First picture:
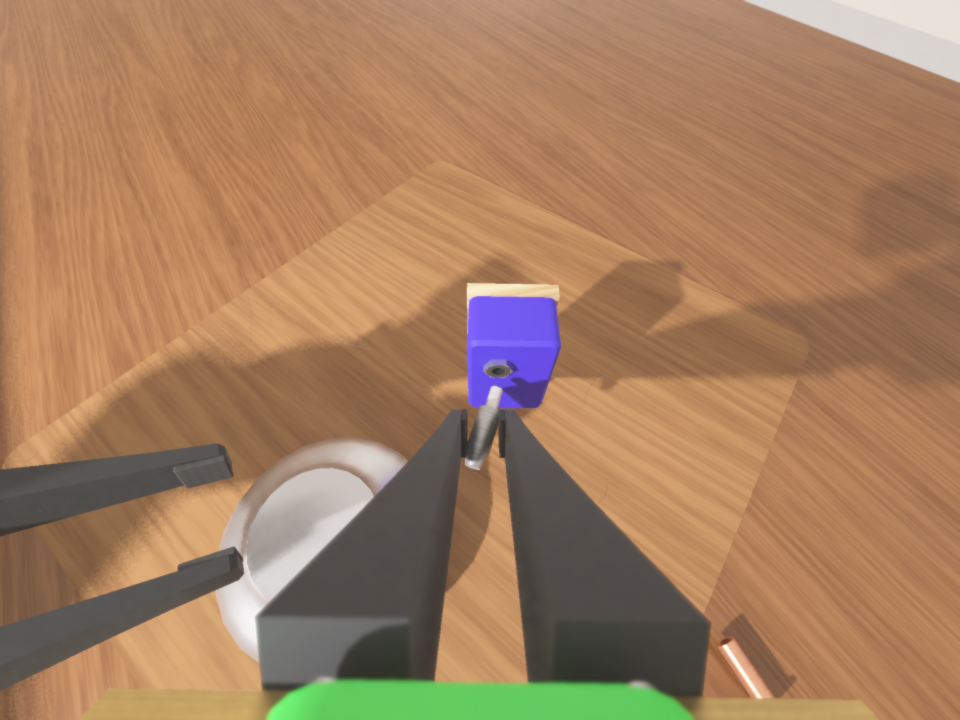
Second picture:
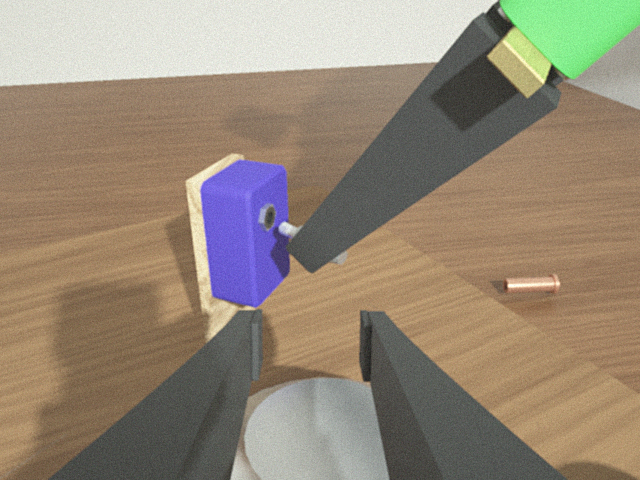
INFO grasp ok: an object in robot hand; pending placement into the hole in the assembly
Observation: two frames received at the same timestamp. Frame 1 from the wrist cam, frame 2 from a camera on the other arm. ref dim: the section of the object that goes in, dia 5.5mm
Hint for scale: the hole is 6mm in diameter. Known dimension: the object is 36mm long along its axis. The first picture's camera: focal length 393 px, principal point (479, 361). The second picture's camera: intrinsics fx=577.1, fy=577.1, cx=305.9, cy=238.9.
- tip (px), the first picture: (497, 387)
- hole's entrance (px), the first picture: (498, 371)
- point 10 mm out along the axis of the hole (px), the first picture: (498, 391)
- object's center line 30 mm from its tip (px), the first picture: (476, 453)
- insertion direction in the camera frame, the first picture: [0.01, -0.85, 0.52]
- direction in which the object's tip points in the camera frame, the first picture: [0.30, -0.86, 0.41]
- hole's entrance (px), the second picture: (269, 217)
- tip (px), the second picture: (281, 227)
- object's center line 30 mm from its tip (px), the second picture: (332, 252)
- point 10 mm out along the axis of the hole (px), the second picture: (289, 221)
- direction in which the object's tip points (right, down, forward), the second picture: [-0.75, -0.38, 0.54]
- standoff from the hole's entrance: 6 mm
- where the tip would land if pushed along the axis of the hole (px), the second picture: (270, 224)
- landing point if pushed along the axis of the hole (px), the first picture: (497, 375)

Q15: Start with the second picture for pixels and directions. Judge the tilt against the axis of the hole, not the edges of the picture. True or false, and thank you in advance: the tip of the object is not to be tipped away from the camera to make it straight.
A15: True

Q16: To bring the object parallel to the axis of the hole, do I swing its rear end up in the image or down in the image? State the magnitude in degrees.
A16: up, 13 deg

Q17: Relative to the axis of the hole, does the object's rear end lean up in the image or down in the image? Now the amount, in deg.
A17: down, 13 deg

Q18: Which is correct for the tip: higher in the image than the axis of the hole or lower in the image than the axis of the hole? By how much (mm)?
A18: lower, 3 mm

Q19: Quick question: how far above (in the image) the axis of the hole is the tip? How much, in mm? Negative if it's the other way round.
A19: -3

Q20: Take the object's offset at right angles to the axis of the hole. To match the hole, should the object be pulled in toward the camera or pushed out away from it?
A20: Pulled in

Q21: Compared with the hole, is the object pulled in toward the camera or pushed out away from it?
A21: Pushed out

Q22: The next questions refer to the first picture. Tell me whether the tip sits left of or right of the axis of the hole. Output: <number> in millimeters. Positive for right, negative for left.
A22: 0
